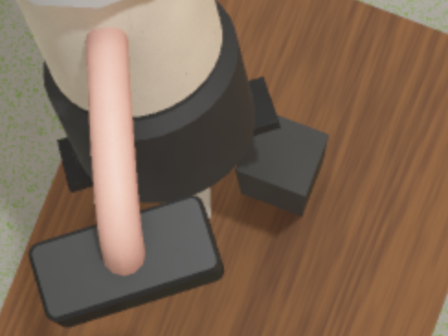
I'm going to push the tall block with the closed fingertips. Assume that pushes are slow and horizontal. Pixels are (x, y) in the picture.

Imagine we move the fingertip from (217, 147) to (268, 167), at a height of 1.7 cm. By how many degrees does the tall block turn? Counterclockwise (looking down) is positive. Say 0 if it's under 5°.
0
